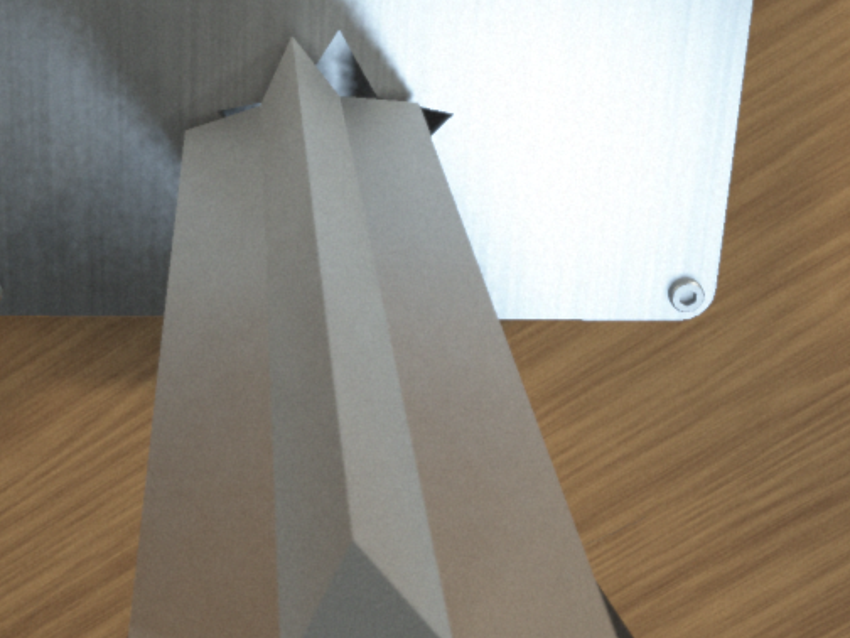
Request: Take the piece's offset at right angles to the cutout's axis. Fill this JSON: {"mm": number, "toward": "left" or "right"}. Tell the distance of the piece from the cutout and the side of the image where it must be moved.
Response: {"mm": 4.6, "toward": "right"}
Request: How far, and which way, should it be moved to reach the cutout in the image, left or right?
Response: 4.6 mm right
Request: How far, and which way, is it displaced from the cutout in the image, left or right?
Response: 4.6 mm left
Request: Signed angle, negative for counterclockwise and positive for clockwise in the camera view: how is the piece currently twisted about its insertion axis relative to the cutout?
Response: -8.0°
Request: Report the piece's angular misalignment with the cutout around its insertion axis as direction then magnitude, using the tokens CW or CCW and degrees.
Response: CCW 8.0
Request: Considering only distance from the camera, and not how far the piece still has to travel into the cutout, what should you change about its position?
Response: Move it farther from the camera
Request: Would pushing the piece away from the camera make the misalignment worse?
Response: No
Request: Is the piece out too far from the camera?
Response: No
